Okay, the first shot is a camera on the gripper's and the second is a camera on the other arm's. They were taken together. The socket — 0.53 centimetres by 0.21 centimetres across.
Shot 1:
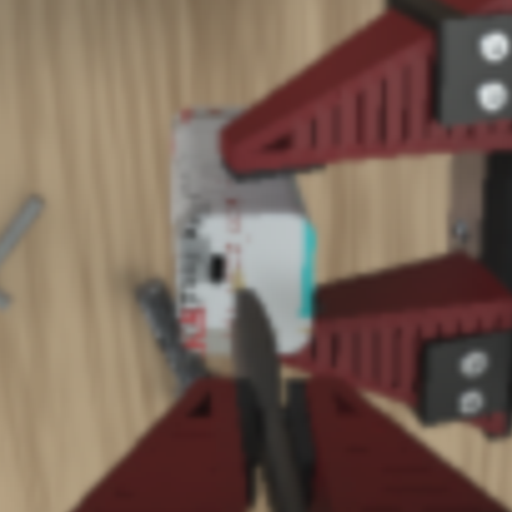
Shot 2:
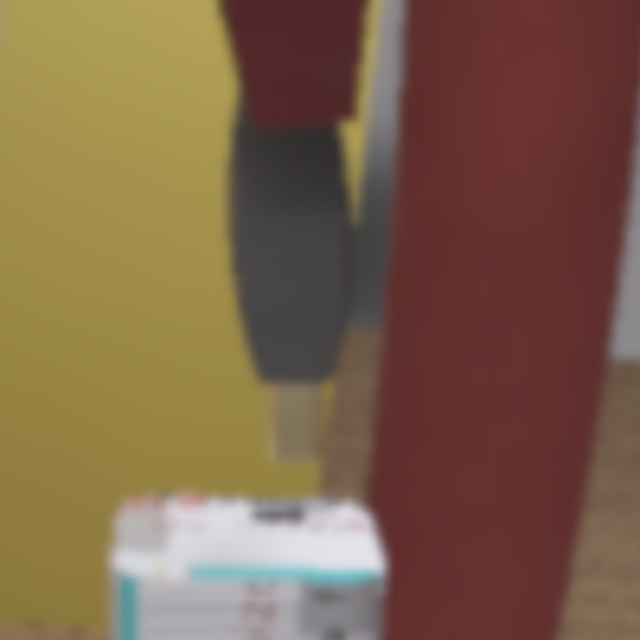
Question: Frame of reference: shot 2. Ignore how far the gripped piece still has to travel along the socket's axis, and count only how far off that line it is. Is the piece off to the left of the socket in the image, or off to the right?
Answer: It's off to the right.

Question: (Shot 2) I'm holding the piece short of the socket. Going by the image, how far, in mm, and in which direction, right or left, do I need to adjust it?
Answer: 1.4 mm, left

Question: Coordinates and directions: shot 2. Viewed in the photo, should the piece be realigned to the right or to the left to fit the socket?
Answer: Left

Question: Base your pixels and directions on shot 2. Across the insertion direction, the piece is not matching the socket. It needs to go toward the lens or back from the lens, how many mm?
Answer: Back from the lens, 2.2 mm.

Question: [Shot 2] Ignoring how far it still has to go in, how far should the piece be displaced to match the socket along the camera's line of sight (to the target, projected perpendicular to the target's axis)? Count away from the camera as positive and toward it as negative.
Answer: +2.2 mm

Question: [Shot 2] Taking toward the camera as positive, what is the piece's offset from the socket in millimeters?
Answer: 2.2 mm

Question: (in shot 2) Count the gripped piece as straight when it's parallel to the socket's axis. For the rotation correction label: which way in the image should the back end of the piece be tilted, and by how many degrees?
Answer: Right, 3.6°

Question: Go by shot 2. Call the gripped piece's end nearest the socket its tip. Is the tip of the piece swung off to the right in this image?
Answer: Yes.

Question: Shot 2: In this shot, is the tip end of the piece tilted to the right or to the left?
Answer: It's tilted to the right.
